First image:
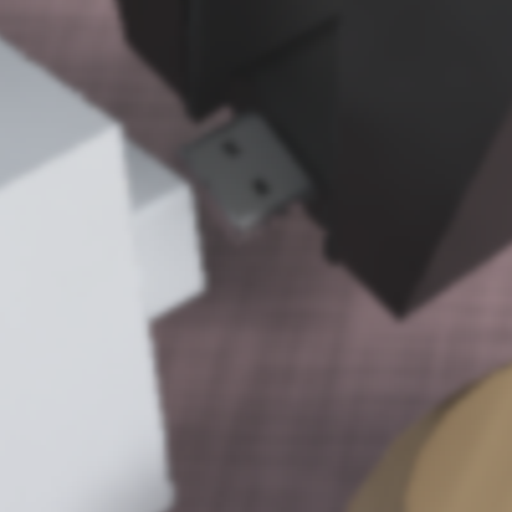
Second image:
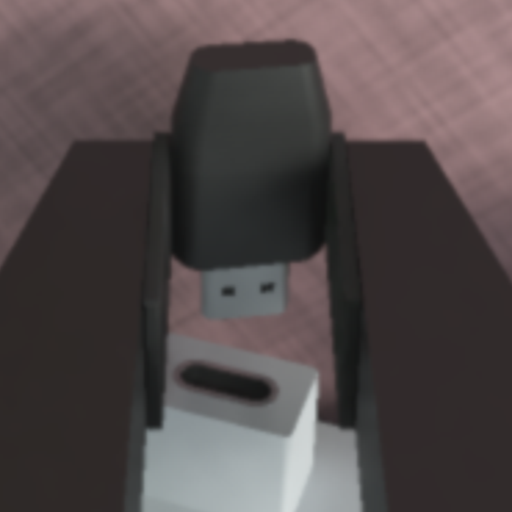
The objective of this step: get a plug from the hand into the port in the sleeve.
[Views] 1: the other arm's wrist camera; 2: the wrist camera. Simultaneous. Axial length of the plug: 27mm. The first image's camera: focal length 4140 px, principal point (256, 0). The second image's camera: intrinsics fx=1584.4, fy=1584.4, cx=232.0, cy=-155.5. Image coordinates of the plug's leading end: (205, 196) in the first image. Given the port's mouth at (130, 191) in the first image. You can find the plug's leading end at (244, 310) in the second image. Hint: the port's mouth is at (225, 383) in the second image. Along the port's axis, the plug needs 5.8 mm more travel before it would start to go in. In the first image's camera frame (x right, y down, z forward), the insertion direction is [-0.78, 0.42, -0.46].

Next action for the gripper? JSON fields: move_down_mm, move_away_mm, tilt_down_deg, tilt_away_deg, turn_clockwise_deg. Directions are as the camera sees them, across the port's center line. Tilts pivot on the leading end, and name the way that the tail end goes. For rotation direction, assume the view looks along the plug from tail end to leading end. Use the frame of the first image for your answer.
{"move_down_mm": -2.9, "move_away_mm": -2.0, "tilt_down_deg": 0, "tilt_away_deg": 0, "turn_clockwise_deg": 28}
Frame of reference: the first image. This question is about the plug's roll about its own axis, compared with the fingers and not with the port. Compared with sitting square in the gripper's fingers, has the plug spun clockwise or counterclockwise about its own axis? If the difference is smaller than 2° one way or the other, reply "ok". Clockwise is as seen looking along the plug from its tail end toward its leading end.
Counterclockwise
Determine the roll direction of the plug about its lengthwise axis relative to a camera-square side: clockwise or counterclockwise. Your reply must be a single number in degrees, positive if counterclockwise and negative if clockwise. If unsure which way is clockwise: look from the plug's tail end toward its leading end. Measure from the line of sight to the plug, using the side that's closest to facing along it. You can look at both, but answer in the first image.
-19
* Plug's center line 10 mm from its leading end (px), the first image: (314, 136)
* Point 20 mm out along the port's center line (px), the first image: (350, 70)
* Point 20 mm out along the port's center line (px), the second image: (231, 202)
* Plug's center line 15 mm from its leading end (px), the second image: (249, 174)
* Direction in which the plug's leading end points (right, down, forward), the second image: [-0.03, 0.92, 0.38]
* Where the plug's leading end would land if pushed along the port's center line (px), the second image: (242, 360)
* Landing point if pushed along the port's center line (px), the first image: (140, 233)
